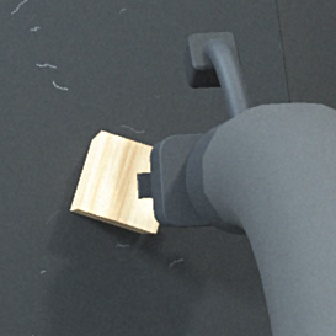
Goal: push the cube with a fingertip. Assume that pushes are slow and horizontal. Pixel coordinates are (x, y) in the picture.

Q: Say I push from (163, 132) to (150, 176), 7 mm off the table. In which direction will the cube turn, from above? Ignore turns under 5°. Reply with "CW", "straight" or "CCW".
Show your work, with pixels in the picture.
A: In the picture, it goes mostly down.
The center of mass is at (122, 184). Projected to the push's height, it's at (117, 186).
The push's line passes right of the center of mass.
Pushing down, right of the center of mass, turns it clockwise.
Answer: CW
